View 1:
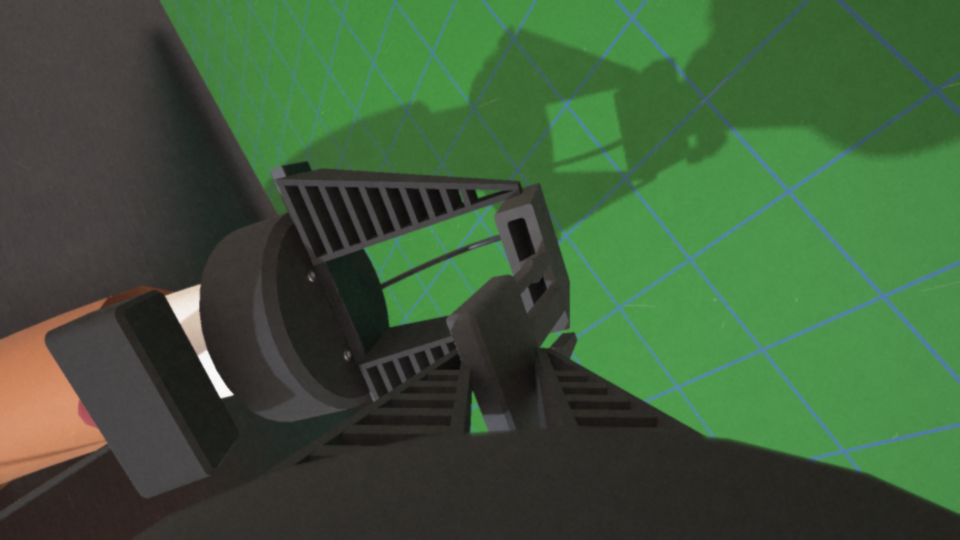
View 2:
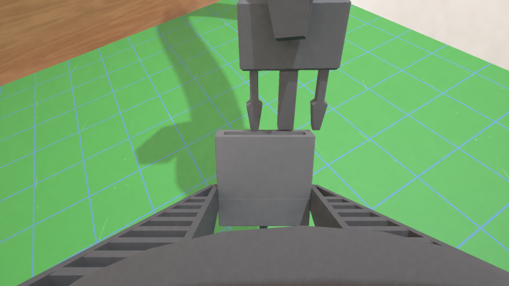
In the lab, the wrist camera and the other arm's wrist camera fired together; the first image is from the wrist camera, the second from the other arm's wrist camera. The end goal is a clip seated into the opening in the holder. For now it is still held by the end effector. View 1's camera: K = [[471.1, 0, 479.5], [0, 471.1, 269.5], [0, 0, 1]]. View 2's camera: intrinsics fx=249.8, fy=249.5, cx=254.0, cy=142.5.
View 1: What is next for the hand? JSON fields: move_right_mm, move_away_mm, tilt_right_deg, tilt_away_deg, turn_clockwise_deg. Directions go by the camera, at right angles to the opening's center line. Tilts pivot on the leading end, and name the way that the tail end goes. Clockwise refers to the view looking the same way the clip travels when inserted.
{"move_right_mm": -8.4, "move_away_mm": -6.6, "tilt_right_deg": 16, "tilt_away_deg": -6, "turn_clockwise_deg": 0}
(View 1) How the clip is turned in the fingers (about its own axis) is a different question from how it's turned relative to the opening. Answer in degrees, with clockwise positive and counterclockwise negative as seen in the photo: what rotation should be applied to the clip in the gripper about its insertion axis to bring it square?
+21°
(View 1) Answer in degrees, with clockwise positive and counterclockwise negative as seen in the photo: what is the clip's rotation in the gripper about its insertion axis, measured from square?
-21°
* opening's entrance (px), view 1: (532, 273)
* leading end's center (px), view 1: (557, 298)
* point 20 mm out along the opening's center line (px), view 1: (527, 297)
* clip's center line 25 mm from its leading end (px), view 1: (527, 337)
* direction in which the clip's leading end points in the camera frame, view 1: [0.44, -0.37, 0.82]
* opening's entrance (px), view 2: (264, 133)
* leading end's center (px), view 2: (285, 128)
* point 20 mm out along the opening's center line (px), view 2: (265, 86)
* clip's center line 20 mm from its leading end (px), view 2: (287, 85)
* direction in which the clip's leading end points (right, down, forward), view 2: [0.01, 0.83, 0.56]
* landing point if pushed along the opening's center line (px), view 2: (284, 130)
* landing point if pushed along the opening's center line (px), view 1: (557, 296)
